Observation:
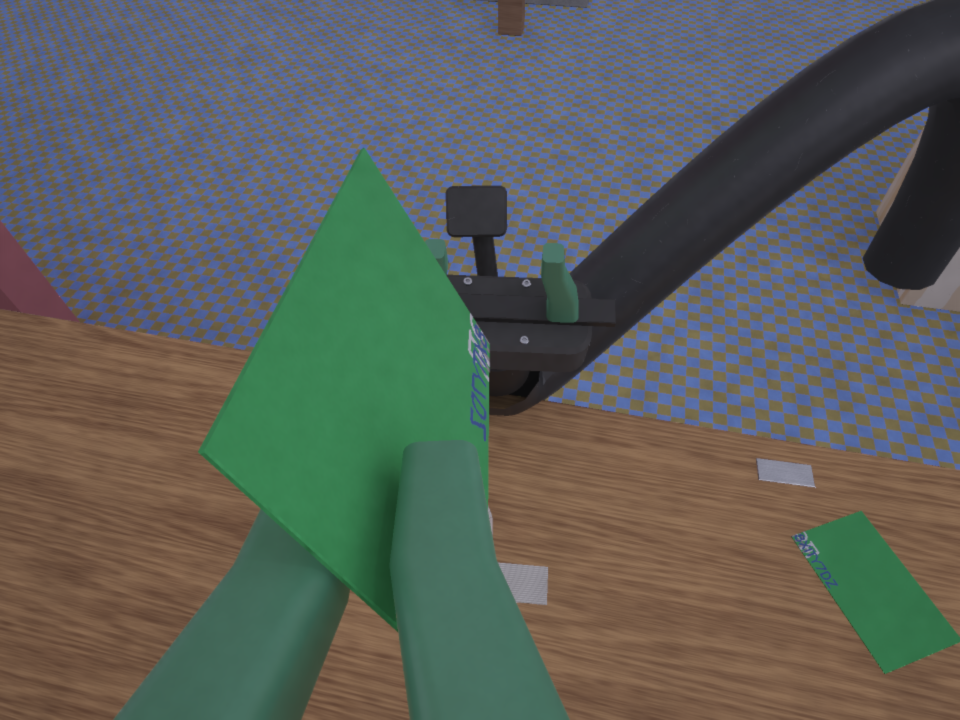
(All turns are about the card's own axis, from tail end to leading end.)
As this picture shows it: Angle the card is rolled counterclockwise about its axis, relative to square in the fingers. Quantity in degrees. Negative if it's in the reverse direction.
26

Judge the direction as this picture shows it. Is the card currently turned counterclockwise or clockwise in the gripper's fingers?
counterclockwise

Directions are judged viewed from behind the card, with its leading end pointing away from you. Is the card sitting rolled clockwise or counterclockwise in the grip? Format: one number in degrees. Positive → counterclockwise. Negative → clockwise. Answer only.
26
